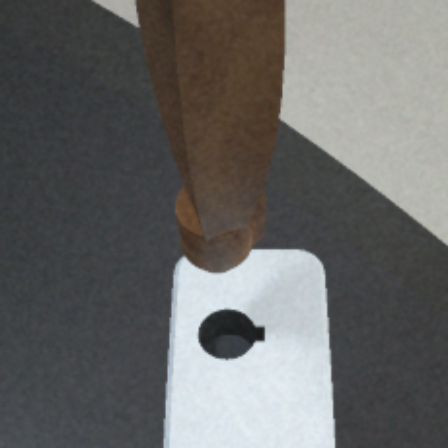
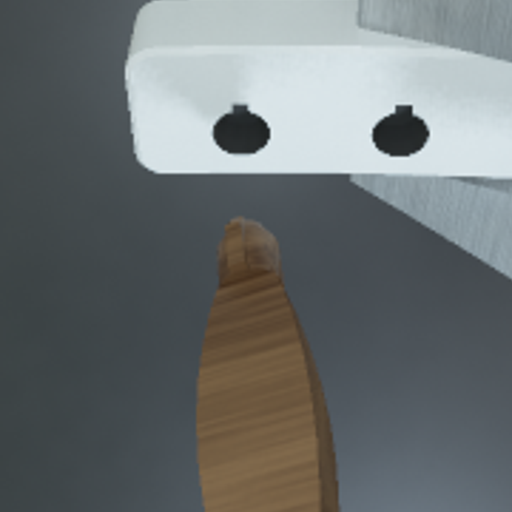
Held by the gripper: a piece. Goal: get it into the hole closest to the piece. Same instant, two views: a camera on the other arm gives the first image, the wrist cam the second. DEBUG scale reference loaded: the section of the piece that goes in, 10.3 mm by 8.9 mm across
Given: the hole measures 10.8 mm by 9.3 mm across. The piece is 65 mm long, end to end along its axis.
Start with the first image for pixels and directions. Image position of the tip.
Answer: (217, 256)

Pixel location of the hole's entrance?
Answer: (227, 333)

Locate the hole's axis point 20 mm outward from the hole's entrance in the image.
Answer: (222, 260)

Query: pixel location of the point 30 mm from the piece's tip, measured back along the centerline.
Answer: (207, 89)

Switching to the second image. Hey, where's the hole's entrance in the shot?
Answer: (241, 133)

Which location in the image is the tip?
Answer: (246, 233)

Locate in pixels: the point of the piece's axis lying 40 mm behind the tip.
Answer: (268, 465)

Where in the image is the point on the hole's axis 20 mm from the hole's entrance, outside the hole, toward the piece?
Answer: (237, 217)

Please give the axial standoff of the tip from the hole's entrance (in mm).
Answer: 23.0 mm

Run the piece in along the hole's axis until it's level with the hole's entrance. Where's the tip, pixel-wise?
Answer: (249, 135)

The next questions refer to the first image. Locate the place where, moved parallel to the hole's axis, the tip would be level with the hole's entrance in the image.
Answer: (223, 341)

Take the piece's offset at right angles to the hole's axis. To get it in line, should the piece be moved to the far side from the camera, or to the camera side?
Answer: To the far side from the camera, 1.3 mm.

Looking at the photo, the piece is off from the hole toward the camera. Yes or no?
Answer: Yes

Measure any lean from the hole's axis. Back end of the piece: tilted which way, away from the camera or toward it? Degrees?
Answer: Toward the camera, 5°

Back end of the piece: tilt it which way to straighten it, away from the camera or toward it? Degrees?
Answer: Away from the camera, 5°

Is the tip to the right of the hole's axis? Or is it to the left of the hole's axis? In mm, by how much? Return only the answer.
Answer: left, 0.6 mm

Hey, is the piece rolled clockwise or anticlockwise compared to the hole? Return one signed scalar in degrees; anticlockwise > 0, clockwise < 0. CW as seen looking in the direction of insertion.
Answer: +20

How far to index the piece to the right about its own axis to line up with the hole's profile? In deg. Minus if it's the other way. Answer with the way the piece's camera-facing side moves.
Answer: -20
